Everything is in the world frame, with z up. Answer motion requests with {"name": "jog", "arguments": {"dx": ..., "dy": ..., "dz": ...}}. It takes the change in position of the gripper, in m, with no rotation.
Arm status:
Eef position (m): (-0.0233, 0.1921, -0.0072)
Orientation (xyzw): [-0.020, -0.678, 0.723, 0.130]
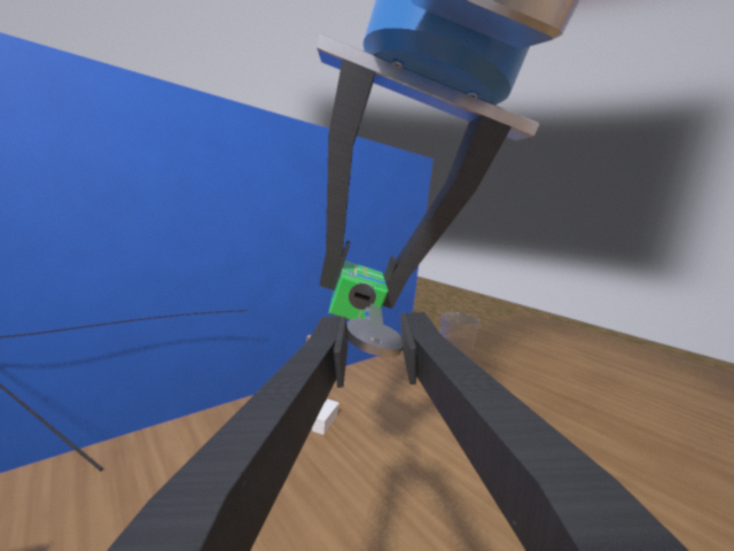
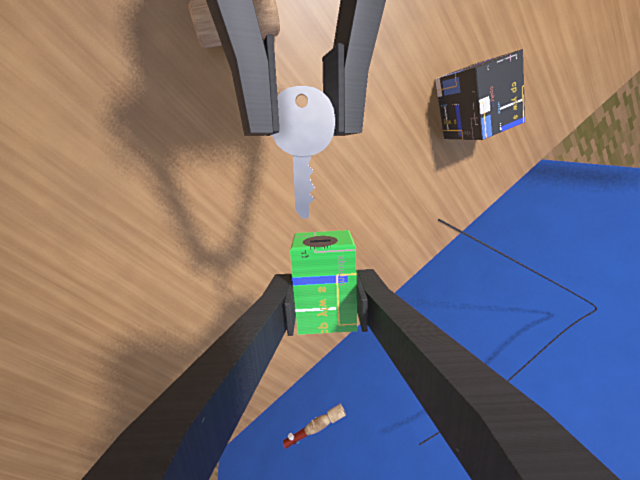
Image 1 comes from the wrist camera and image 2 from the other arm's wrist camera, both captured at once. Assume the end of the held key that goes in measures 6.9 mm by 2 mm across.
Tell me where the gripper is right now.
(-0.0233, 0.1921, -0.0072)
